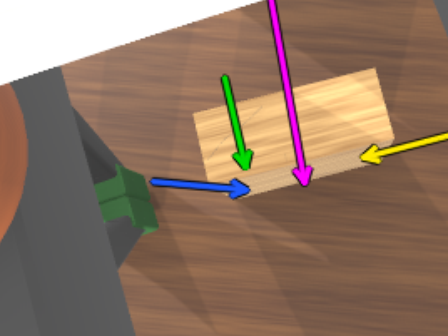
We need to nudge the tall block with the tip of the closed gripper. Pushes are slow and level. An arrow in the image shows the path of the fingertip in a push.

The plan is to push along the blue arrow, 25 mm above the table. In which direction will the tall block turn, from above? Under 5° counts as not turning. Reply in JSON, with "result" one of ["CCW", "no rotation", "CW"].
{"result": "CCW"}

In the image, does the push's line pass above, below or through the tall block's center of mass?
Below it

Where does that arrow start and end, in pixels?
From (153, 181) to (246, 189)
